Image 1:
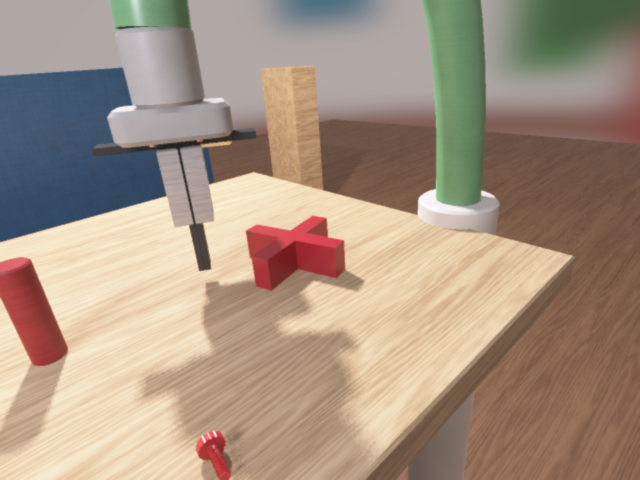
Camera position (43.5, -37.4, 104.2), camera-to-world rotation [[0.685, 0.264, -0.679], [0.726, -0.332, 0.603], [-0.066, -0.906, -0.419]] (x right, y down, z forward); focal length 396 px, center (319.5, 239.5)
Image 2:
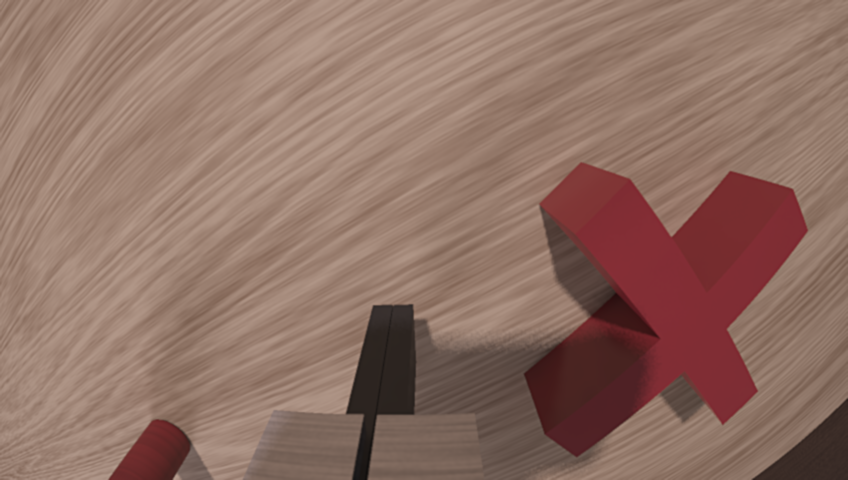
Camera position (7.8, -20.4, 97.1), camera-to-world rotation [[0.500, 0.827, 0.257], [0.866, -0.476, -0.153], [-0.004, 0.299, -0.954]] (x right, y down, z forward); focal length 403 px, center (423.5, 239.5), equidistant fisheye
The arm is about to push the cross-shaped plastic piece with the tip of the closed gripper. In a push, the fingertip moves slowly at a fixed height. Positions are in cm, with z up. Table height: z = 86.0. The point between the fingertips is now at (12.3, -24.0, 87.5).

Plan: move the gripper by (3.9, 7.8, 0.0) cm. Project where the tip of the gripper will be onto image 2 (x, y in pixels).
(679, 305)

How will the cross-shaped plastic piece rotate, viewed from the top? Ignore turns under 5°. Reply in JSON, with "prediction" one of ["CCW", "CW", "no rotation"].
{"prediction": "no rotation"}
